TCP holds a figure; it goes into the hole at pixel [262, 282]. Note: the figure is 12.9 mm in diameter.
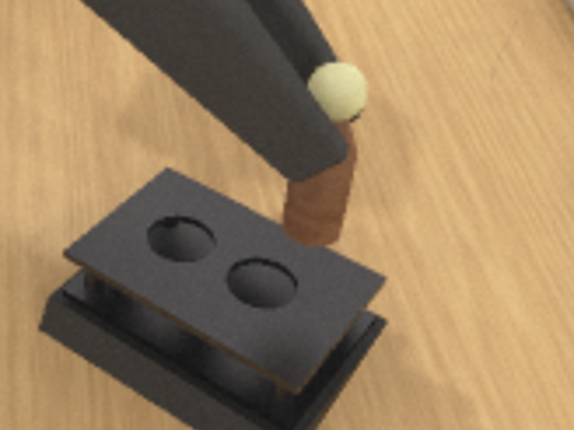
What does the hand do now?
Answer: Shift the figure 8.4 mm to the left and 2.4 mm away from the viewer. Then slide it straight in.

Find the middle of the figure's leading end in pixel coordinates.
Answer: (310, 227)

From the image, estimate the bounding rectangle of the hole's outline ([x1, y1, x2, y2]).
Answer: [226, 257, 297, 309]

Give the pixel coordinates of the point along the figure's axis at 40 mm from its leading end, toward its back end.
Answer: (340, 72)

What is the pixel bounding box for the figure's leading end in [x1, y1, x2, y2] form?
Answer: [283, 209, 338, 246]

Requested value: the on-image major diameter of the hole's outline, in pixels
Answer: 73 px

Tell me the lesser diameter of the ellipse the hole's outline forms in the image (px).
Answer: 50 px

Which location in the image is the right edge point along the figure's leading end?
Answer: (338, 233)

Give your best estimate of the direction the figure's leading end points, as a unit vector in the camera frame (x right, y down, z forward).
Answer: [-0.05, 0.85, 0.52]

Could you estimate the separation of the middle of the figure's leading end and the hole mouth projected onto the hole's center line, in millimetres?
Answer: 20.7 mm

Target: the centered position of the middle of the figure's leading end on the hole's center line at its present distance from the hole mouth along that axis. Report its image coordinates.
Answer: (273, 213)

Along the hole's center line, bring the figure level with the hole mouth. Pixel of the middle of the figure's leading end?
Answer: (297, 297)
